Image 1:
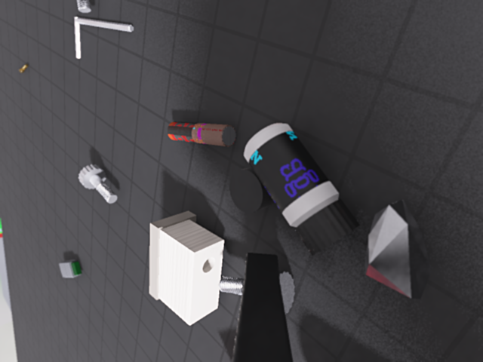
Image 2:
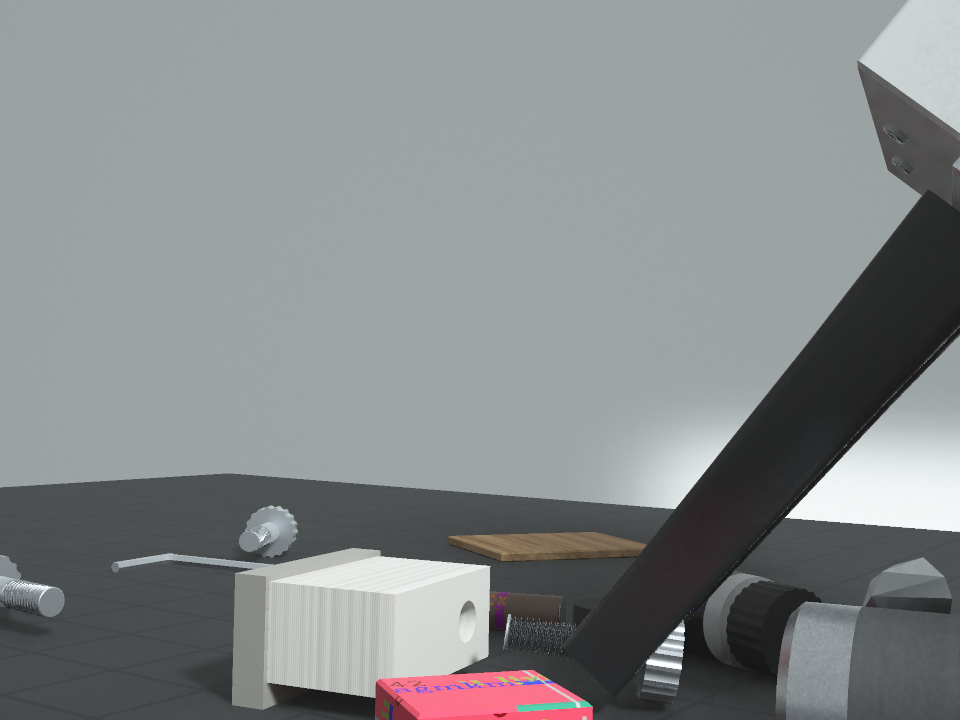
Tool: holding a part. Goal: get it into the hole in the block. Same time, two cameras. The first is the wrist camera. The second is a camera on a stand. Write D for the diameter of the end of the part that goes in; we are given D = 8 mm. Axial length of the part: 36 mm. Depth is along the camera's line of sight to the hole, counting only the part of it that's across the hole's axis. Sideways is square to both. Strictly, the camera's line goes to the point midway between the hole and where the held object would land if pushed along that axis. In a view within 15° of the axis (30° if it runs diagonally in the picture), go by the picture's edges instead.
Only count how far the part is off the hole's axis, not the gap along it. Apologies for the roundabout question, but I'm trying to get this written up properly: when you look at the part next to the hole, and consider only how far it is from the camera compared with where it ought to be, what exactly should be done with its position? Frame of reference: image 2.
Move it farther from the camera
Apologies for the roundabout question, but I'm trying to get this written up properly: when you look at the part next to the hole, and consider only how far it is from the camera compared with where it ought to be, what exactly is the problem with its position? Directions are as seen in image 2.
It's too close to the camera
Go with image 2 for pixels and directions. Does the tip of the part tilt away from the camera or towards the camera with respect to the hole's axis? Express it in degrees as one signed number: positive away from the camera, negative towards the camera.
-22
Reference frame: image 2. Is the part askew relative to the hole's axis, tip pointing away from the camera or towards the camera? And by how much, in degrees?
22° towards
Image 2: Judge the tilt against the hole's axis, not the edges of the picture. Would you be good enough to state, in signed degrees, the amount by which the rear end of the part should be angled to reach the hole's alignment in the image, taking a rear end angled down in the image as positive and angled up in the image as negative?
-2°
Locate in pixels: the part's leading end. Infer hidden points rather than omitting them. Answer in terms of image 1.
x=223, y=283
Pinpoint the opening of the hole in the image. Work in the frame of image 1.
x=208, y=265
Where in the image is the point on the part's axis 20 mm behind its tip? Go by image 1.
x=254, y=288
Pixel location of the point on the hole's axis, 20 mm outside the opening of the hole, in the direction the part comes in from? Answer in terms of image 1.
x=235, y=283
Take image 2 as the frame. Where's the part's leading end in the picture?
x=505, y=631
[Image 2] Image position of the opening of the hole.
x=467, y=621
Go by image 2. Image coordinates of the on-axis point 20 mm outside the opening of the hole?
x=552, y=630
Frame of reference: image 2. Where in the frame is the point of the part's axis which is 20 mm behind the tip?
x=599, y=646
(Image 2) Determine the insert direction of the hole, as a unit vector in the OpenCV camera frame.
[-0.91, -0.02, 0.41]
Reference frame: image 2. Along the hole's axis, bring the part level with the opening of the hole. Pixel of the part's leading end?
x=457, y=626
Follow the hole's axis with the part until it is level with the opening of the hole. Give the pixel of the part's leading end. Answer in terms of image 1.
x=208, y=273
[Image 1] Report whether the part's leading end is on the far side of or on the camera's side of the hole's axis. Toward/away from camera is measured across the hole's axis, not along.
far side
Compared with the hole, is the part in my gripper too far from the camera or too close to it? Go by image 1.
It's too far from the camera.
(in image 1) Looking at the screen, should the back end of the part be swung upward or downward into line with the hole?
downward
